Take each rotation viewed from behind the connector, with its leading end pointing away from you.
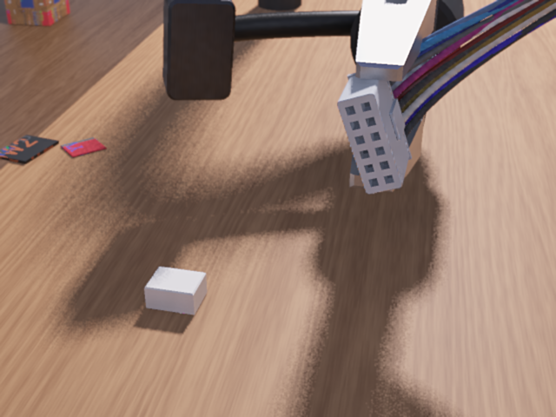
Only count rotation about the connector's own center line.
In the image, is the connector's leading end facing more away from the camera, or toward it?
toward
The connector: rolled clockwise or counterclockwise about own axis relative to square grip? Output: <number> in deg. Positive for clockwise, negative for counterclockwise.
20
